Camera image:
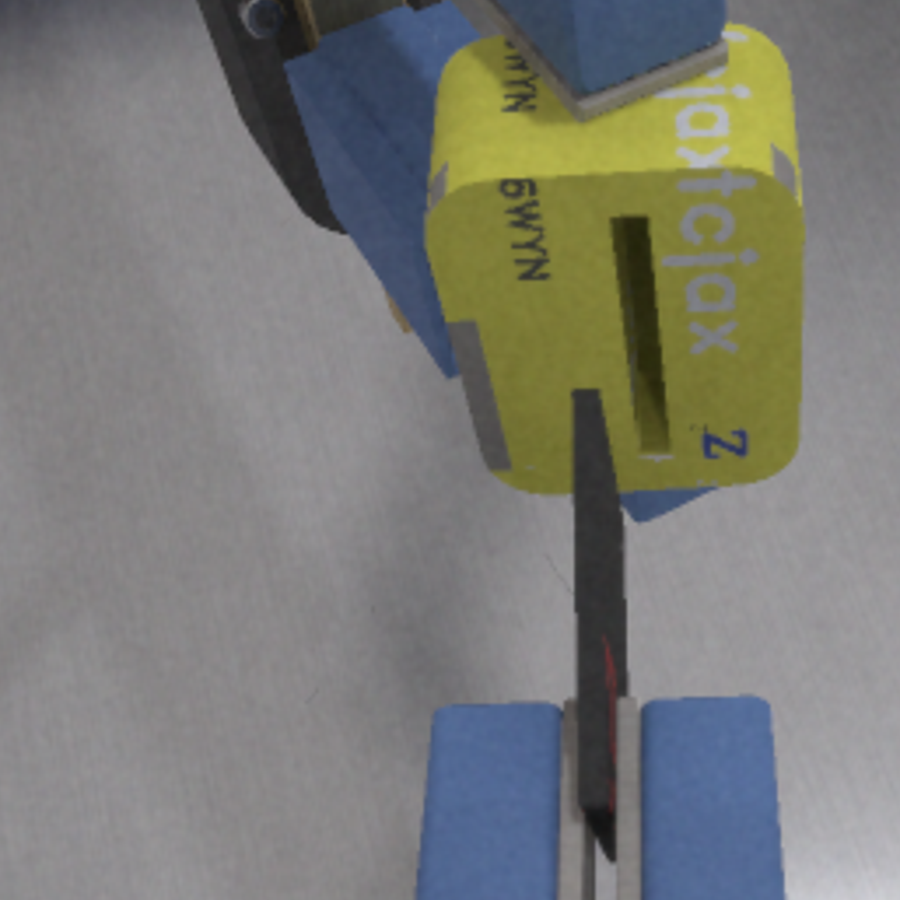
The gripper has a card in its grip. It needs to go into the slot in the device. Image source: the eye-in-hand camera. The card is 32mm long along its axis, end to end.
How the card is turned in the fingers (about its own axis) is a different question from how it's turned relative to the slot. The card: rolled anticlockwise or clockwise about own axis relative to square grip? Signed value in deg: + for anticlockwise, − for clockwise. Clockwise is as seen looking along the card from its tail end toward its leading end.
1

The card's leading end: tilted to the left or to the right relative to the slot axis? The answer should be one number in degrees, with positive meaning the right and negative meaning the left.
-1

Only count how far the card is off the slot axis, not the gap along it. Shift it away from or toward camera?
Toward

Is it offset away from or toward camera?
Away

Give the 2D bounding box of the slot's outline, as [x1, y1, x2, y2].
[609, 214, 671, 455]

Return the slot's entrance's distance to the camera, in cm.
11.6 cm

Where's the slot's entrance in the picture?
(643, 346)

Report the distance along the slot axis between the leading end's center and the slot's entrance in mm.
4 mm

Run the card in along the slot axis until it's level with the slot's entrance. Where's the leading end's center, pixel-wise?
(600, 423)

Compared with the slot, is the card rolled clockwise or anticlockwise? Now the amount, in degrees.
clockwise, 1 degree

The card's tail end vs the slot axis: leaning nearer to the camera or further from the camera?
further

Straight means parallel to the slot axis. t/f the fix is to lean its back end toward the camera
true

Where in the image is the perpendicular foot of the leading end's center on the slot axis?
(643, 383)

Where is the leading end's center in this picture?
(600, 459)

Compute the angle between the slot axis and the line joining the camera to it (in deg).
44 degrees

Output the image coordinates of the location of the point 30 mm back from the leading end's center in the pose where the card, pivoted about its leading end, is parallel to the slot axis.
(598, 774)

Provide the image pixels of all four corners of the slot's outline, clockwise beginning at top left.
(609, 216), (648, 214), (671, 453), (639, 455)
